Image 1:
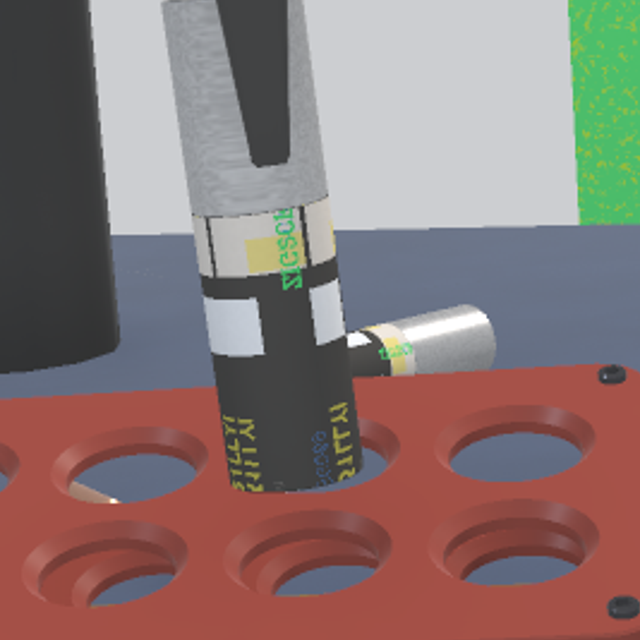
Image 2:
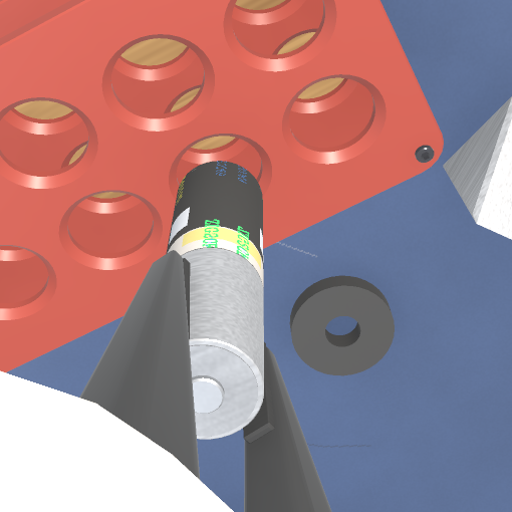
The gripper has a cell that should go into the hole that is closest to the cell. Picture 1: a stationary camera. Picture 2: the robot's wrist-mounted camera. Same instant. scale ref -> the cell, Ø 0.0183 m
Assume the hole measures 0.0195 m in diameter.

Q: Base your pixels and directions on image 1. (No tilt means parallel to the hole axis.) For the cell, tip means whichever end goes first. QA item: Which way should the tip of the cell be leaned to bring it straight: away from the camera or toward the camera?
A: The tip should be leaned 15° away from the camera.
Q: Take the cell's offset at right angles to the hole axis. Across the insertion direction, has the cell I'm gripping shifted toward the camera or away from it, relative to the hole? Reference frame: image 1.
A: It has shifted away from the camera.
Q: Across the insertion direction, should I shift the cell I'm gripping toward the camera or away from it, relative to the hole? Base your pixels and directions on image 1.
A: I should shift it toward the camera.
